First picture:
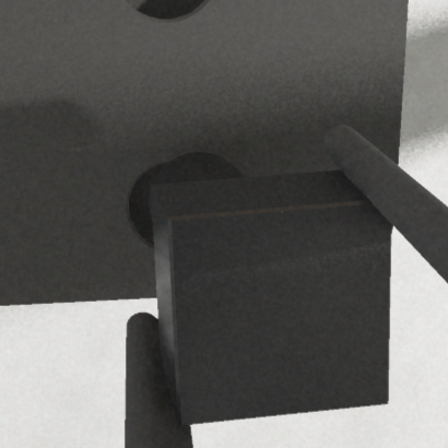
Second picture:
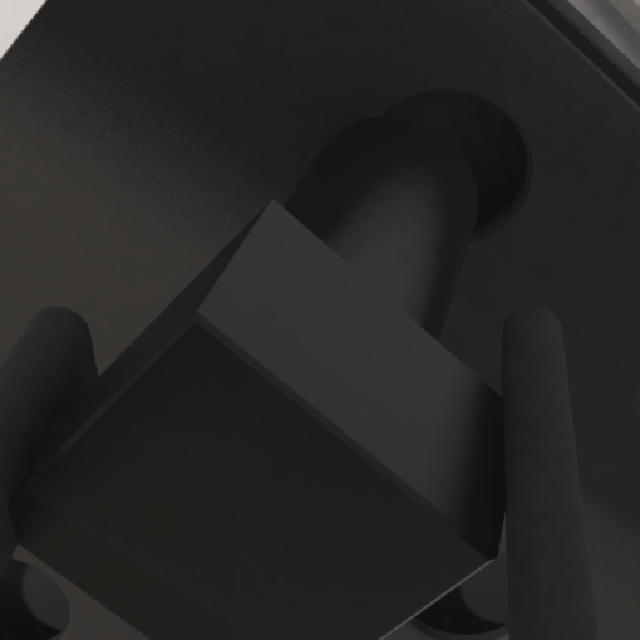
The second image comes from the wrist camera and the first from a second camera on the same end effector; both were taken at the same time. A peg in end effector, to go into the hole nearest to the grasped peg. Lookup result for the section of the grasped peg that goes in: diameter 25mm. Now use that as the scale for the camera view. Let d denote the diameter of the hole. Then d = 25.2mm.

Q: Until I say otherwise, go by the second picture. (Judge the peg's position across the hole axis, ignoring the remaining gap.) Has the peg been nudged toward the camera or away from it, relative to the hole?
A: Away from it
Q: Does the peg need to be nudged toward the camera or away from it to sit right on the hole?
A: Toward it
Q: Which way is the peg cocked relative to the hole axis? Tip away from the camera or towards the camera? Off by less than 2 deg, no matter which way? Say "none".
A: none
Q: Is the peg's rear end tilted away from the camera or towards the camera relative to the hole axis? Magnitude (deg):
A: Away, 1.3 deg
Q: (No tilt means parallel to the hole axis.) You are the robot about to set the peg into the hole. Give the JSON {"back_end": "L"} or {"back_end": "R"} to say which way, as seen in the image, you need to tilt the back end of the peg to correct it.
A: {"back_end": "R"}
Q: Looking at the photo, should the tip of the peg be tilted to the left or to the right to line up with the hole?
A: To the left.
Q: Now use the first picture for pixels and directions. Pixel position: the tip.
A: (198, 200)
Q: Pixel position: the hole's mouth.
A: (175, 207)
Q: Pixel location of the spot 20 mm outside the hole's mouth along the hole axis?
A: (180, 236)
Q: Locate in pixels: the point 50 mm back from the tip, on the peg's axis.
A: (247, 266)
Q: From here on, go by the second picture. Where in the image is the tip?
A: (393, 197)
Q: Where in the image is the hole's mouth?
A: (445, 169)
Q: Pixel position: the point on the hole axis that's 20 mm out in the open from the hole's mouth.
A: (441, 229)
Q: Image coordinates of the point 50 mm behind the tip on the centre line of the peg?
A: (300, 397)
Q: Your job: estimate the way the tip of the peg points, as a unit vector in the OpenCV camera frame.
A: [0.13, -0.47, 0.87]
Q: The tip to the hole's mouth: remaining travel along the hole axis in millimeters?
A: 10 mm
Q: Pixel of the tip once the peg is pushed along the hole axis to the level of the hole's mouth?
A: (397, 170)
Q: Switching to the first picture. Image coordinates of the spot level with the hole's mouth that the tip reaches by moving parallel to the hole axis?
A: (194, 188)
